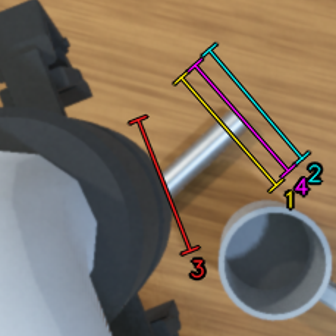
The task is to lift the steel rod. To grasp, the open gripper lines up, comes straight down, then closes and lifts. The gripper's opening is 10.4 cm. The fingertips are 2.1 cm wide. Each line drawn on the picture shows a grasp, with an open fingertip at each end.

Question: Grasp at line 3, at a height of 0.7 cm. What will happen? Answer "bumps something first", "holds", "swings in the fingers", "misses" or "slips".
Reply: holds
